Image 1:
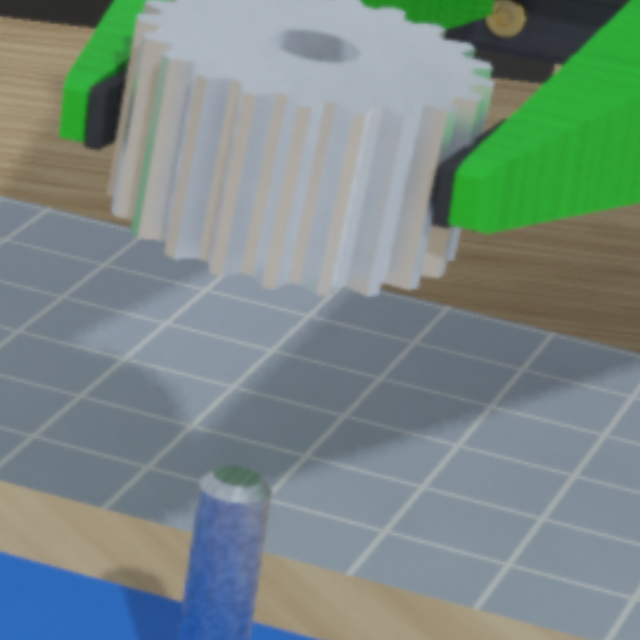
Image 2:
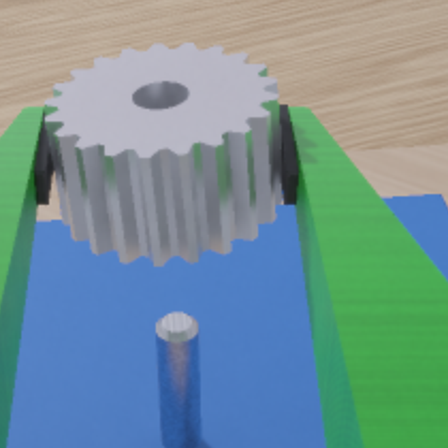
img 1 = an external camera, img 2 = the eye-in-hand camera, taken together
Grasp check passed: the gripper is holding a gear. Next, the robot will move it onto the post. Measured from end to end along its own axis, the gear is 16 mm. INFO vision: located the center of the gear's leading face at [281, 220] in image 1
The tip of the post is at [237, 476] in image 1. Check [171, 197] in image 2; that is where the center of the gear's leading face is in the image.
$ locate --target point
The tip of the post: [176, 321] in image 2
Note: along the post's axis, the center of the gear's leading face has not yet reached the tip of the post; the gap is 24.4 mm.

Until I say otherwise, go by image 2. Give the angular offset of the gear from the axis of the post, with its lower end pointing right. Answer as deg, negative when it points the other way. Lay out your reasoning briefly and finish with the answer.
Lower end at [171, 197]
10 mm back along its center line: [165, 136]
If it were straight, that would be at [169, 137]
The difference has a component of 4.4 px left
At about 7.4 px/mm, that's 4.4 / 7.4 = 0.6 mm
Its top leans asin(0.6 / 10) = 3° that way, so its lower end points right
So: 3
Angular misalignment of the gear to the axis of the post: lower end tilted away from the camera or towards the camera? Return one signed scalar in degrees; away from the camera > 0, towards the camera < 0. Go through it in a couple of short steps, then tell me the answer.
Lower end at [171, 197]
10 mm back along its center line: [165, 136]
If it were straight, that would be at [169, 137]
The difference has a component of 0.9 px away from the camera
At about 3.93 px/mm, that's 0.9 / 3.93 = 0.2 mm
Its top leans asin(0.2 / 10) = 1° that way, so its lower end points towards the camera
So: -1
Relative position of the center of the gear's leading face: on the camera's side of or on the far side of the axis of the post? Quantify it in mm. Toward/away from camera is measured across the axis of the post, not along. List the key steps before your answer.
Image 2: lower end at [171, 197], post at [176, 321]
Image 1: lower end at [281, 220], post at [237, 476]
Let g be the gap along the axis, d the offset away from image 2's camera, and s the offset to the right in image 2
s ≈ 0.0 mm
In image 2 it looks 17.2 mm out along the axis: 0.75 g + 0.66 d = 17.2
In image 1 it looks 22.9 mm out along the axis: 0.91 g - 0.38 d + 0.13 s = 22.9
Solving: g = 24.4 mm, d = -1.7 mm
So: Camera's side, 1.7 mm
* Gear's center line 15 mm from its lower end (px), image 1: [312, 61]
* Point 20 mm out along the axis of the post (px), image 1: [266, 271]
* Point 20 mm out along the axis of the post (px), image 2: [172, 216]
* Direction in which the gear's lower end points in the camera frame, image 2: [0.09, 0.85, 0.52]
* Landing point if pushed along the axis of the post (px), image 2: [176, 329]
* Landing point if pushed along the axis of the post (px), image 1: [244, 470]
